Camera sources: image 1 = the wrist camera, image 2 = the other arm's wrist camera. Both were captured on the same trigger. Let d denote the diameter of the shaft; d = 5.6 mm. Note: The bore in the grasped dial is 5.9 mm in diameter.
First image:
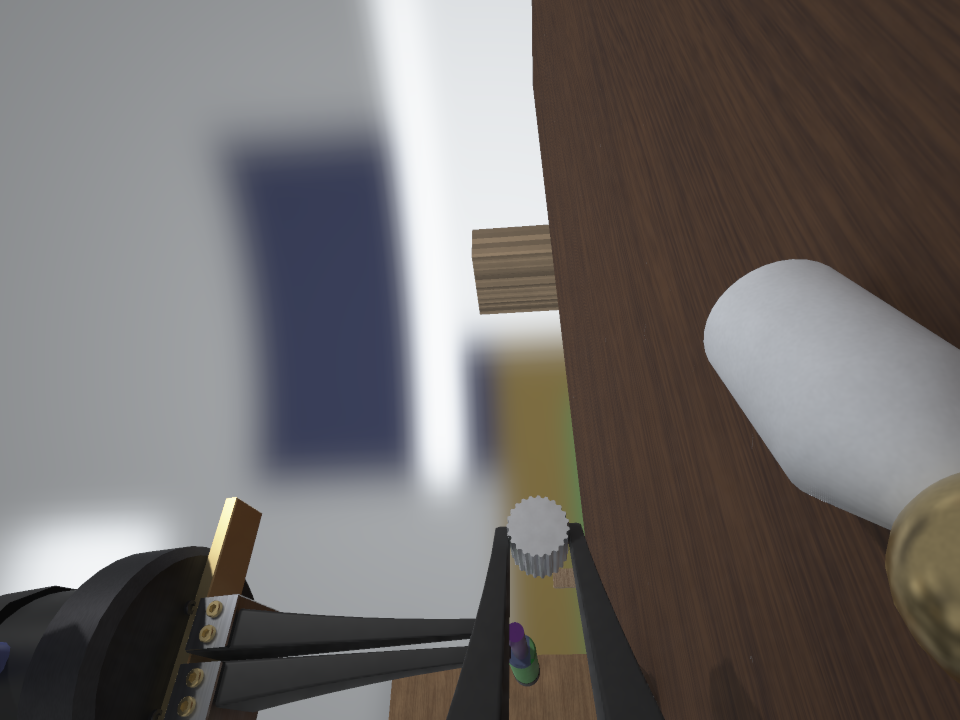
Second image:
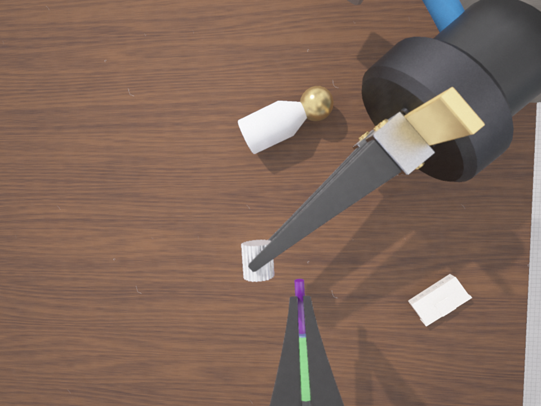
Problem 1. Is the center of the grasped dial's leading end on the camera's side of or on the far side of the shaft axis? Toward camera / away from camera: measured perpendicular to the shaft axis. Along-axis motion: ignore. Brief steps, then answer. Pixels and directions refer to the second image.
Leading end at x=259, y=276, shaft at x=299, y=280
Gap along the axis ≈ 0.2 mm
Pushed straight on, it lands at x=259, y=276
Its miss has a component of 6.3 px away from the camera
Scale that way ≈ 0.55 px/mm
Offset = 6.3 / 0.55 = 11.5 mm
So: far side
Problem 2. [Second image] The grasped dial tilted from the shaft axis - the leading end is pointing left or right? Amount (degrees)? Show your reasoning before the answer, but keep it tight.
Leading end at x=259, y=276
20 mm back along its center line: x=256, y=244
If it were straight, that would be at x=256, y=244
The difference has a component of 0.0 px right
At about 1.62 px/mm, that's 0.0 / 1.62 = 0.0 mm
Its tail end leans asin(0.0 / 20) = 0° that way
So: 0 degrees
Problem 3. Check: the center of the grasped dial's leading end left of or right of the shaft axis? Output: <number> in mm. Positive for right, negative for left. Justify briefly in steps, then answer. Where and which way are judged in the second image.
Leading end at x=259, y=276, shaft at x=299, y=280
Gap along the axis ≈ 0.2 mm
Pushed straight on, it lands at x=259, y=276
Its miss has a component of 39.8 px left
Scale that way ≈ 1.65 px/mm
Offset = 39.8 / 1.65 = 24.1 mm
So: -24.1
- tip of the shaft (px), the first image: x=515, y=632
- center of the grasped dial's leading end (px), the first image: x=539, y=548
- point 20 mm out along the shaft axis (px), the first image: x=510, y=616
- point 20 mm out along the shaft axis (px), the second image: x=297, y=246
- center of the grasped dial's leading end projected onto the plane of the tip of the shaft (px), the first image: x=539, y=548
